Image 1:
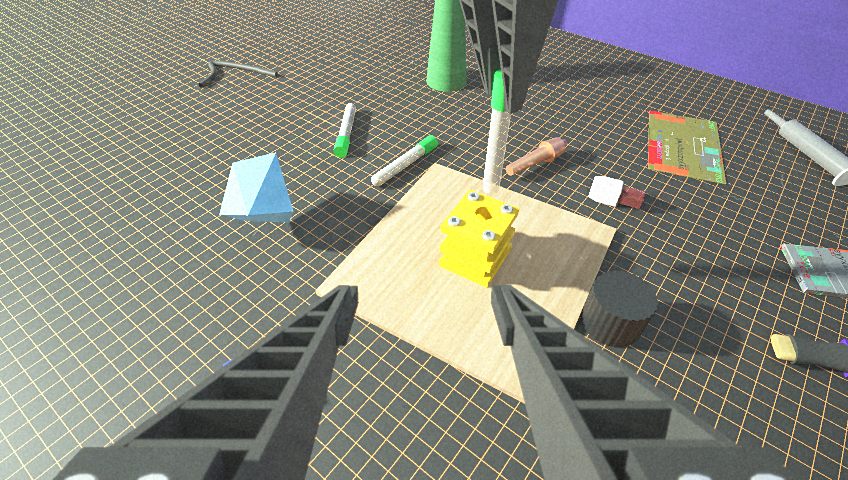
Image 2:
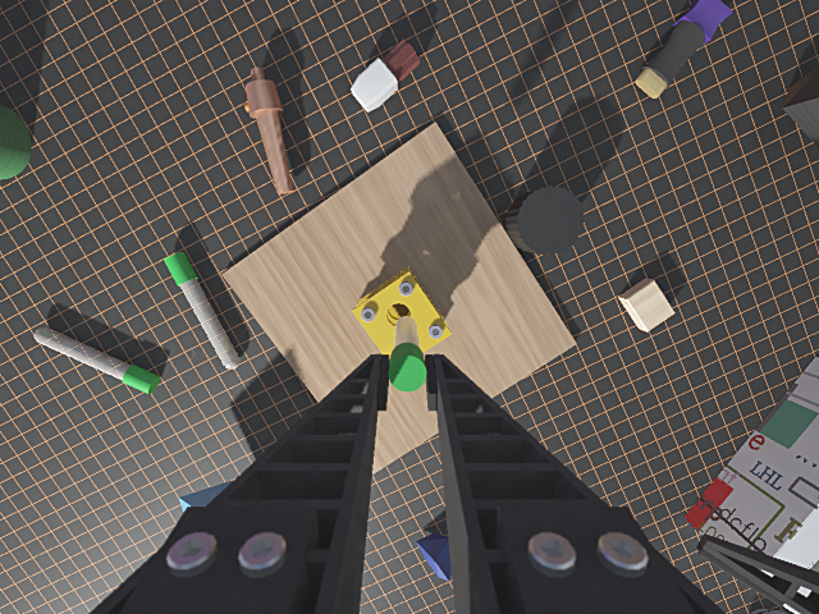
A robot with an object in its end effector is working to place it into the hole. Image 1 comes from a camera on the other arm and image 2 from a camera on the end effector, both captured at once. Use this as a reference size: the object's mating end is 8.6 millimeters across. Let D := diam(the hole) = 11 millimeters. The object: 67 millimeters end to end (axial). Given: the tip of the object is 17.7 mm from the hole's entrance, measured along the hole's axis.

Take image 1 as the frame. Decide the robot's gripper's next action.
Shift the object 1.4 mm to the left and 3.1 mm away from the viewer. Then guide it straight in.
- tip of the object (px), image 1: [490, 192]
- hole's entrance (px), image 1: [484, 213]
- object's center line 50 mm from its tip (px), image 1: [502, 109]
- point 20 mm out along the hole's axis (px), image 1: [488, 185]
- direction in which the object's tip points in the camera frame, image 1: [-0.01, 0.69, 0.72]
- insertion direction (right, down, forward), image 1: [-0.01, 0.69, 0.72]
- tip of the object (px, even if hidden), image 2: [406, 324]
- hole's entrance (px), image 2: [398, 315]
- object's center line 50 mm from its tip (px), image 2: [407, 357]
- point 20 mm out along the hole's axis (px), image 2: [398, 324]
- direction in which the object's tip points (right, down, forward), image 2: [-0.01, -0.17, 0.99]
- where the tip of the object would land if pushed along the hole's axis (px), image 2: [405, 316]
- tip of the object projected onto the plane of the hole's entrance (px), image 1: [486, 217]
